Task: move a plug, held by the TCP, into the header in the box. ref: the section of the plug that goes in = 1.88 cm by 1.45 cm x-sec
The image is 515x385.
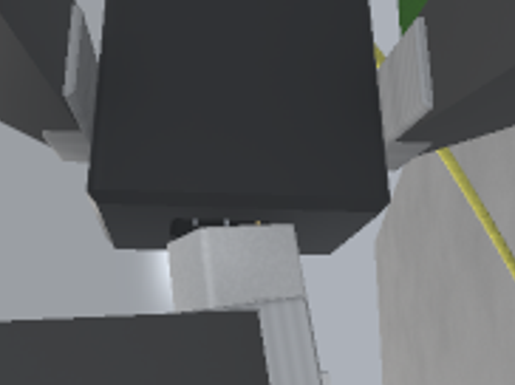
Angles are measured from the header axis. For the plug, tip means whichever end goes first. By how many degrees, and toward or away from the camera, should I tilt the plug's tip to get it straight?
4 degrees, away from the camera.

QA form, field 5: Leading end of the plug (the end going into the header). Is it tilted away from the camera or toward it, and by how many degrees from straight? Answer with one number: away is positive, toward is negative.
-4°

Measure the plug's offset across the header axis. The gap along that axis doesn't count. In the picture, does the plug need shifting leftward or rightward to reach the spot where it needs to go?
It needs shifting leftward.

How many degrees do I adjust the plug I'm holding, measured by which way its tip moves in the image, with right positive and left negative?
9°
